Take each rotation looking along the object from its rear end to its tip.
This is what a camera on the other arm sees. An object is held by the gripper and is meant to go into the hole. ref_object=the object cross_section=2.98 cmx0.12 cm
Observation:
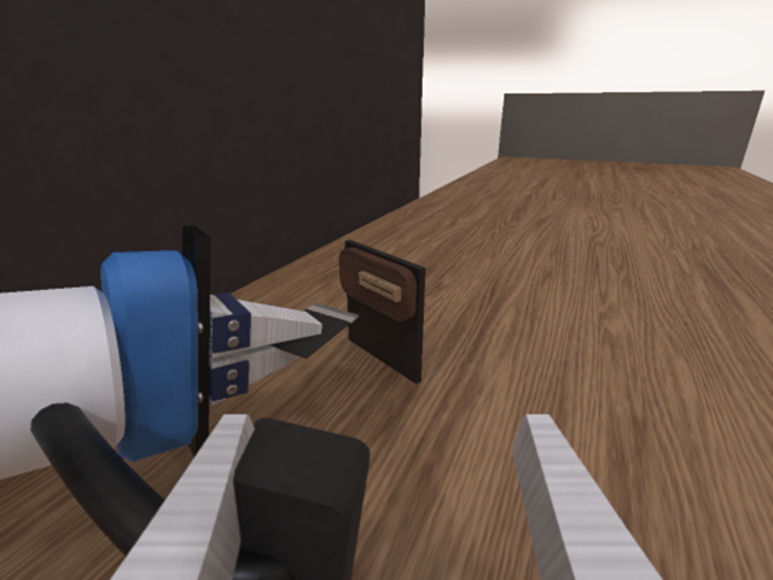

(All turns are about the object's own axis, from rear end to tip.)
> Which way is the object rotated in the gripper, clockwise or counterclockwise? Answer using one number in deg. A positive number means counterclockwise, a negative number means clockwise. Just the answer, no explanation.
1.1
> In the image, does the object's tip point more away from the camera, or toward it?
Away
